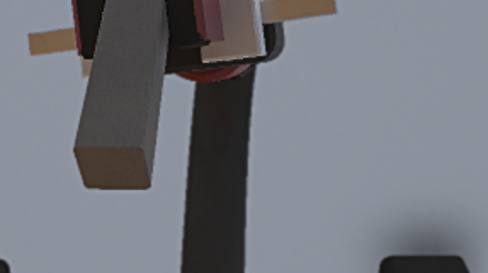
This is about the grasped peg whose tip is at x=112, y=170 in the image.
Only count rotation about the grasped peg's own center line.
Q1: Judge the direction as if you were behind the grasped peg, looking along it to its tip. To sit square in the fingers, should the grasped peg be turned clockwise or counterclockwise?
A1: Clockwise
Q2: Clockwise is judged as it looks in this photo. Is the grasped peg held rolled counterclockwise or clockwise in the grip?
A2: Clockwise
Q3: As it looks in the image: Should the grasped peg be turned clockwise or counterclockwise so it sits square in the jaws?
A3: Counterclockwise
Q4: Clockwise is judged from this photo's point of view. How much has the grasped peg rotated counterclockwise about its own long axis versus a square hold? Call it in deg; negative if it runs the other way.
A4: -9
